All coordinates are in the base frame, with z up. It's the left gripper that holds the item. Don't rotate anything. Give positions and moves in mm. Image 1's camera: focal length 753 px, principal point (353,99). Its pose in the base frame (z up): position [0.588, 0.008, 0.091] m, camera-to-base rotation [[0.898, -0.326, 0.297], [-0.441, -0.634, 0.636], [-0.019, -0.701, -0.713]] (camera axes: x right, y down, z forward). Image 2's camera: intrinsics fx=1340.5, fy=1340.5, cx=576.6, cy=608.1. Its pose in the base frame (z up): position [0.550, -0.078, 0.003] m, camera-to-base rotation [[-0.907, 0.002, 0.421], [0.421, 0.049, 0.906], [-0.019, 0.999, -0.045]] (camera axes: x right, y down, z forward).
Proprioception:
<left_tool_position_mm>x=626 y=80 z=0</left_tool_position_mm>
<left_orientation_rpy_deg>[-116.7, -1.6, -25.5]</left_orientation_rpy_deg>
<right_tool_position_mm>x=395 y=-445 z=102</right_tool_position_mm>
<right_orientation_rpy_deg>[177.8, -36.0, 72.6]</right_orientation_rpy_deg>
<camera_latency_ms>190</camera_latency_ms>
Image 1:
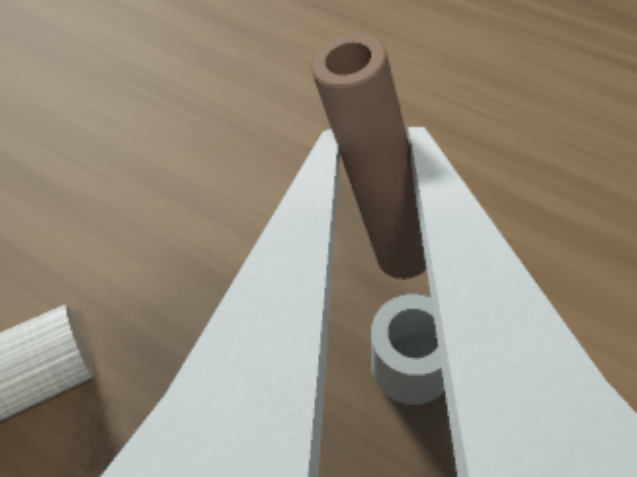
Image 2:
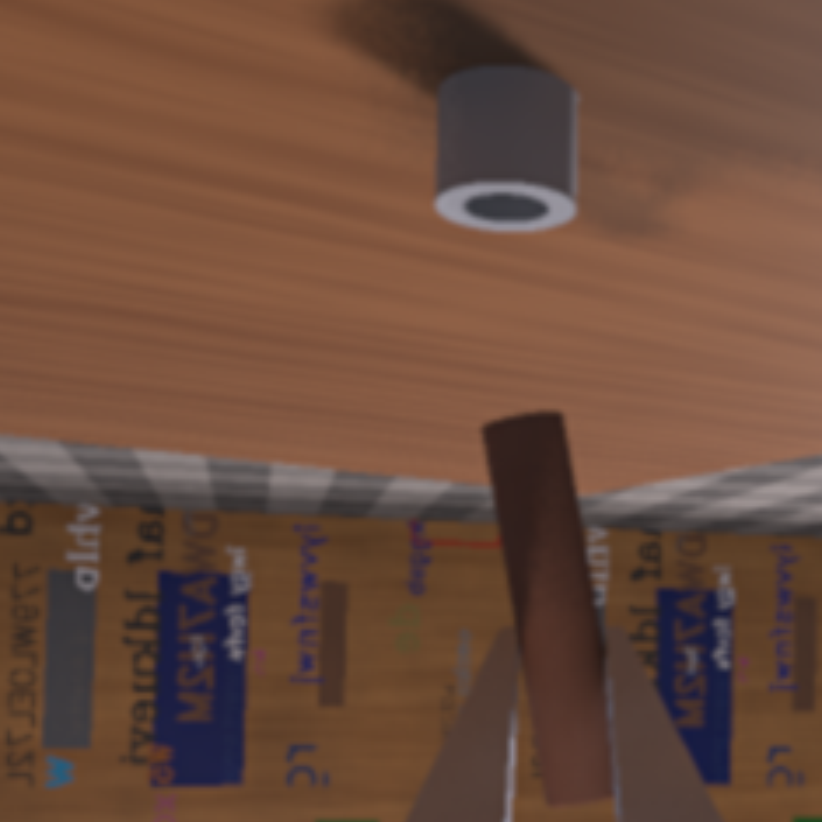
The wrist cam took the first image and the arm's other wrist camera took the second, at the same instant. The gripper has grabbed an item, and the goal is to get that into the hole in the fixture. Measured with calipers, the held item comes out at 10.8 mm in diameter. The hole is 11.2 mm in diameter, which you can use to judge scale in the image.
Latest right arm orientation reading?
[177.8, -36.0, 72.6]

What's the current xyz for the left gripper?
x=626 y=80 z=0

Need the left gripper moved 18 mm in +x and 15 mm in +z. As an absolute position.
x=644 y=80 z=15
